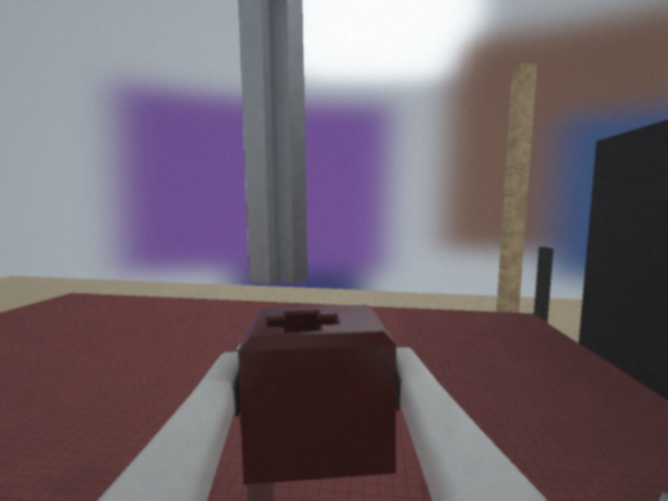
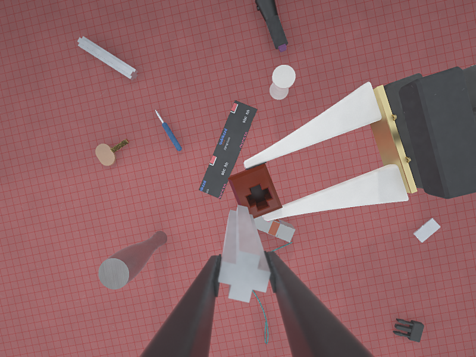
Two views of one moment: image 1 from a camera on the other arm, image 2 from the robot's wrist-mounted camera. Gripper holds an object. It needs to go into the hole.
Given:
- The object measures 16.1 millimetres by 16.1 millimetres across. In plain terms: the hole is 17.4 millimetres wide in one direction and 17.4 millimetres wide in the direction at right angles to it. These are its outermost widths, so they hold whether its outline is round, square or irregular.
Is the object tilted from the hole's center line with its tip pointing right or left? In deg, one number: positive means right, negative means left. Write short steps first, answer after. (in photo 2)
Tip at (240,217)
50 mm back along its center line: (241,237)
If it were straight, that would be at (237,239)
The difference has a component of 4.1 px right
At about 1.99 px/mm, that's 4.1 / 1.99 = 2.1 mm
Its tail end leans asin(2.1 / 50) = 2° that way, so its tip points left
=> -2
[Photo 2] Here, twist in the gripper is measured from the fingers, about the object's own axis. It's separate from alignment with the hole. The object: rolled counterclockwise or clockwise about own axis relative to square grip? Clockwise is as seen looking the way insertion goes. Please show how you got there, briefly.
Across its tip, its midline runs from (228,214) to (251,219)
Square in the fingers, that would run from (228,217) to (251,216)
So it's rolled about 17° clockwise
=> Clockwise
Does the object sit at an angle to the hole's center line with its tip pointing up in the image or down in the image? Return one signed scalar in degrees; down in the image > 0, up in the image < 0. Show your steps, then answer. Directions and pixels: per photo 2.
Tip at (240,217)
50 mm back along its center line: (241,237)
If it were straight, that would be at (237,239)
The difference has a component of 1.8 px up in the image
At about 1.95 px/mm, that's 1.8 / 1.95 = 0.9 mm
Its tail end leans asin(0.9 / 50) = 1° that way, so its tip points down in the image
=> 1
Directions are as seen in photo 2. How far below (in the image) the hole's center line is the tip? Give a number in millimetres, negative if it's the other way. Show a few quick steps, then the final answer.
Tip at (240,217), hole at (259,197)
Gap along the axis ≈ 8.0 mm
Pushed straight in, it lands at (240,214)
Its miss has a component of 17.1 px down in the image
Scale that way ≈ 1.36 px/mm
Offset = 17.1 / 1.36 = 12.6 mm
=> 12.6
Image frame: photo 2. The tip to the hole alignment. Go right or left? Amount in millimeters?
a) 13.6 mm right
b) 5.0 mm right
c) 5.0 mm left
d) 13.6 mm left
a
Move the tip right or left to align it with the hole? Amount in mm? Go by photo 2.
Right, 13.6 mm
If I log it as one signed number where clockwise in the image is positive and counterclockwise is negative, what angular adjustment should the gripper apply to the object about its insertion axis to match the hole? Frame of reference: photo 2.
-35°
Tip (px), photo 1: (278,277)
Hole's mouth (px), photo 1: (301,320)
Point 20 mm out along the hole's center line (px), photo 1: (299,241)
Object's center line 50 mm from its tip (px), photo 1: (273,98)
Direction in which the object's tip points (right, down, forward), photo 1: [0.00, 0.99, 0.15]
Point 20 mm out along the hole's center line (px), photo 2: (260,202)
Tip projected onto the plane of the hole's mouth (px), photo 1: (279,304)
